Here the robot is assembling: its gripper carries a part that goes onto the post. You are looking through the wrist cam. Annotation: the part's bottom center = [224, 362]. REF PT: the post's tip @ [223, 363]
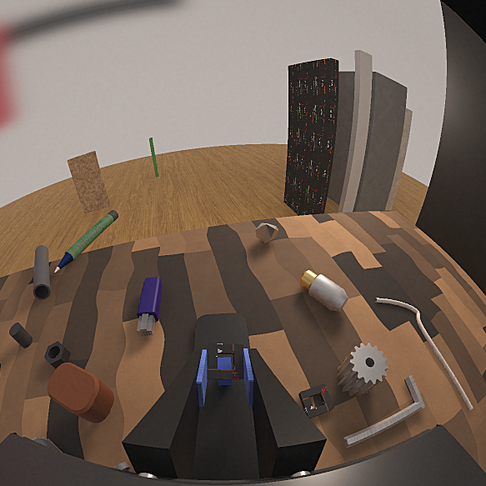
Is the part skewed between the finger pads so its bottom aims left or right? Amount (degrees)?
Unclear from this view: somewhere between 34° left and 3° left. A closer look or another angle would help.
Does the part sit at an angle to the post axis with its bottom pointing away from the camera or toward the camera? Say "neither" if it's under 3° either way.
Away
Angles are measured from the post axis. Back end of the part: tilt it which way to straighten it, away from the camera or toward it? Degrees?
Away from the camera, 18°
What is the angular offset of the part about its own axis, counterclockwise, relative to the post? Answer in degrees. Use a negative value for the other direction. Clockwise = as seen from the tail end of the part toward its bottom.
-1
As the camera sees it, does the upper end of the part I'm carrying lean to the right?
Yes
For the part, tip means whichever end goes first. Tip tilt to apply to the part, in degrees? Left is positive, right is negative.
-10°
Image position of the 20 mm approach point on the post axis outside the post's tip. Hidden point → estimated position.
[222, 345]
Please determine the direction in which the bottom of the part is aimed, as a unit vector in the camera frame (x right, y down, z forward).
[-0.12, 0.46, 0.88]
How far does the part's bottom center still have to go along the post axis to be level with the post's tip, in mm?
5 mm
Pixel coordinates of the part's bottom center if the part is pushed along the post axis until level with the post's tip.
[224, 365]
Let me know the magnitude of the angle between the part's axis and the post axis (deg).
21°
